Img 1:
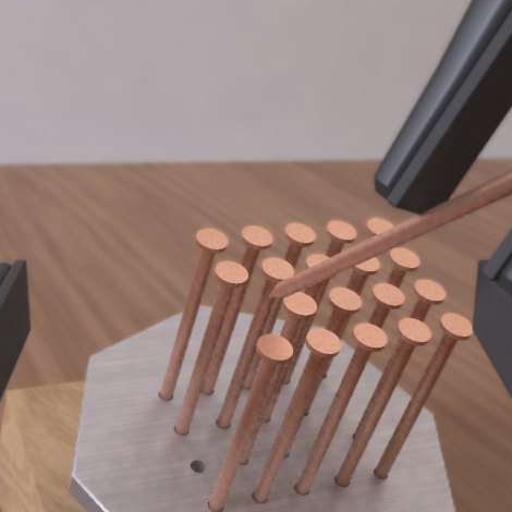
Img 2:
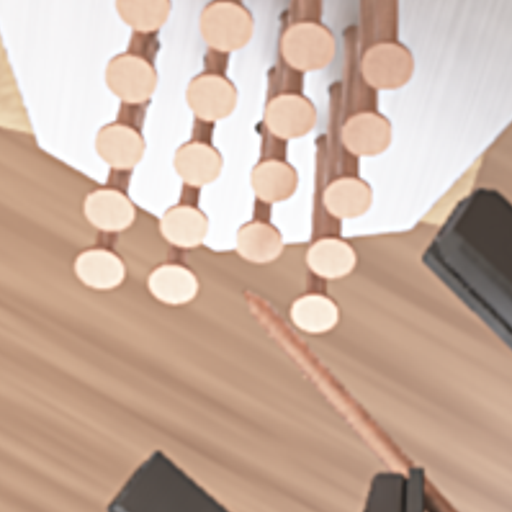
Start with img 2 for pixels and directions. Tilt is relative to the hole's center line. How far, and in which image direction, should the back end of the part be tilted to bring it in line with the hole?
35° to the left

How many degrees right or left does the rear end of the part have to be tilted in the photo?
35° left.

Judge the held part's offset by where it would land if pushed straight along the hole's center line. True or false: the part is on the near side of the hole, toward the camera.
True

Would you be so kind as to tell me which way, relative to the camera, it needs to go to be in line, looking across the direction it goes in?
Away from the camera
